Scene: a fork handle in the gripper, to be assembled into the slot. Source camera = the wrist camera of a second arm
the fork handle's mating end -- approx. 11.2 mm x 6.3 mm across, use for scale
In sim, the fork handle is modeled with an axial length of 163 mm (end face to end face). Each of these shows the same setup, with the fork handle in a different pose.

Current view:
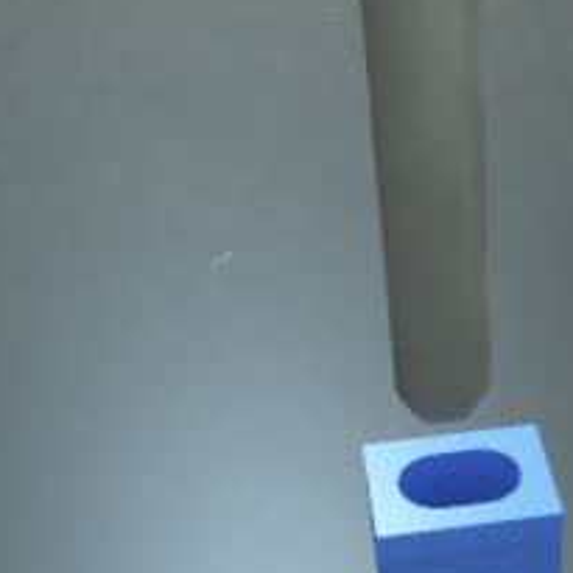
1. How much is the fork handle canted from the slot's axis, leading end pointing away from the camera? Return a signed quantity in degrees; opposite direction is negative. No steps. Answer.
0

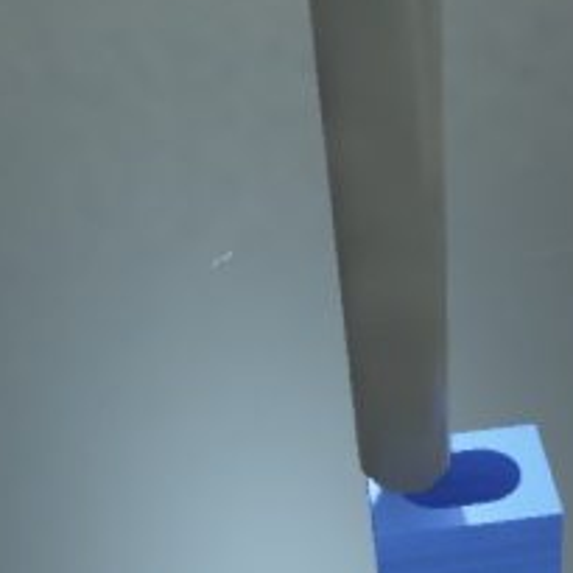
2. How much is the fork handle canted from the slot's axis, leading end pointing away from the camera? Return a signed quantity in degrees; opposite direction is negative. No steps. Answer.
9

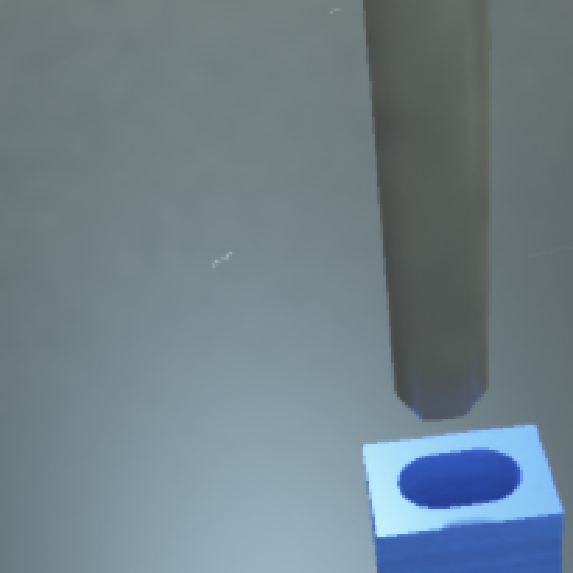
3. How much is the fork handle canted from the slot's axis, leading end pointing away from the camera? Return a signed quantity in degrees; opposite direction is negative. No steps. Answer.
8

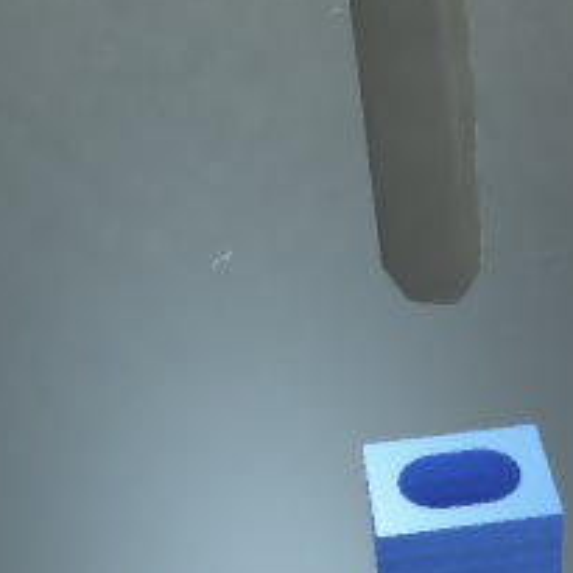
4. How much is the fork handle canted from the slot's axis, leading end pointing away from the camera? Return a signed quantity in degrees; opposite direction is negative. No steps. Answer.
2
